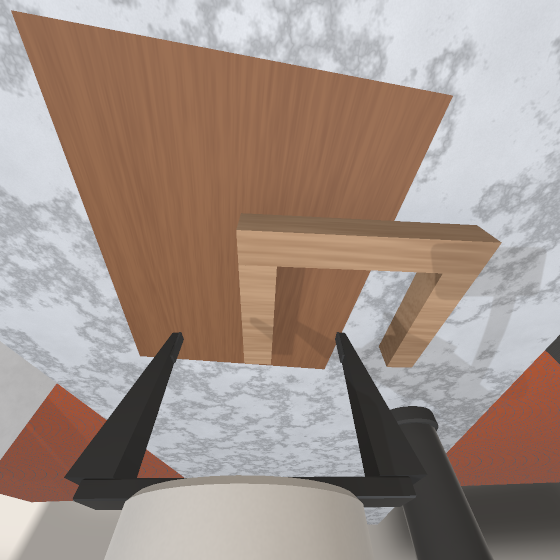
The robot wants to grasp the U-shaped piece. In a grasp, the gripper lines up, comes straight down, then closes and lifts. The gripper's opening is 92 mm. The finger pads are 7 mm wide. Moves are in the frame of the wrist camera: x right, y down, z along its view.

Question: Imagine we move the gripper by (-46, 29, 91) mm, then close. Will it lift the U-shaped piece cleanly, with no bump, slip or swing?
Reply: No.
